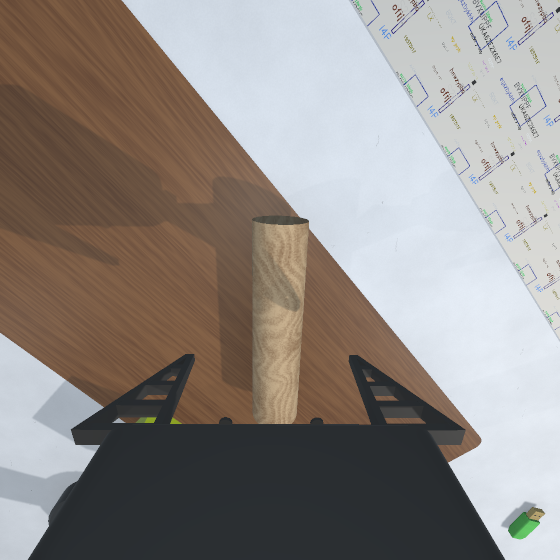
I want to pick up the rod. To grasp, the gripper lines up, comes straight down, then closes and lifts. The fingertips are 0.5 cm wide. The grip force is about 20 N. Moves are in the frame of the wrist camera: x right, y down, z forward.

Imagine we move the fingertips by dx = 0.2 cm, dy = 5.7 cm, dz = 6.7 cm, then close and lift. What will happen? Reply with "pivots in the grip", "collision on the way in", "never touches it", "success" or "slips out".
success

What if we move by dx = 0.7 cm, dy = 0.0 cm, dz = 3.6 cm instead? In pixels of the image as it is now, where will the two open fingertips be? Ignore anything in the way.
(220, 343) and (347, 344)

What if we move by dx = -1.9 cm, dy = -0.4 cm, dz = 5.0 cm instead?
(188, 334) and (308, 335)
